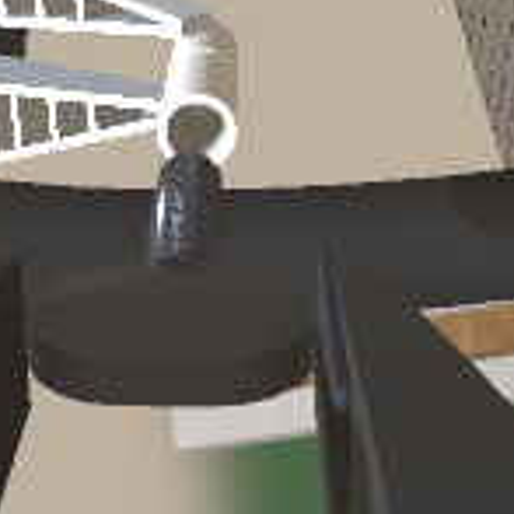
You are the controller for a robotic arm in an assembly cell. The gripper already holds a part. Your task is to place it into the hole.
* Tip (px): (190,180)
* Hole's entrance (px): (196,132)
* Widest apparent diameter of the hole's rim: 62 px
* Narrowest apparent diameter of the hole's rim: 58 px
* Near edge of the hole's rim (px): (199,102)
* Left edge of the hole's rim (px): (165,128)
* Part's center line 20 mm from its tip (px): (182,245)
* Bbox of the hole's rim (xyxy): [165, 102, 226, 160]
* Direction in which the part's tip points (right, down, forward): [0.03, -0.36, 0.93]
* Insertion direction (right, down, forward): [0.03, -0.36, 0.93]
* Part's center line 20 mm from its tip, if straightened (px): (182,245)
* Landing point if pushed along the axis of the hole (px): (196,132)
